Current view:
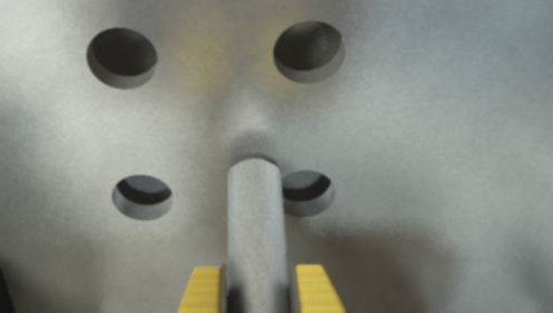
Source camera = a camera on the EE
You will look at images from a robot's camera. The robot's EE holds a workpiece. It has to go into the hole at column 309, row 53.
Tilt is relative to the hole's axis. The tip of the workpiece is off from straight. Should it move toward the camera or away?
away
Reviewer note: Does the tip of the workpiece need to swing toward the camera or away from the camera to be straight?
The tip needs to swing 14.6° away from the camera.
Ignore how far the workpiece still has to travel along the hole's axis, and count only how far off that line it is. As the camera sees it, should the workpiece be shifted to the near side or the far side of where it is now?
the near side
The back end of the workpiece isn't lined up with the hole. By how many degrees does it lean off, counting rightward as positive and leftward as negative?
-2.5°
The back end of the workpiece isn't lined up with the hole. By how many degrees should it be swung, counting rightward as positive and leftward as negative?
+2.5°
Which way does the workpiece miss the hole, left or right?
left
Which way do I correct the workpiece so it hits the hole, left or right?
right
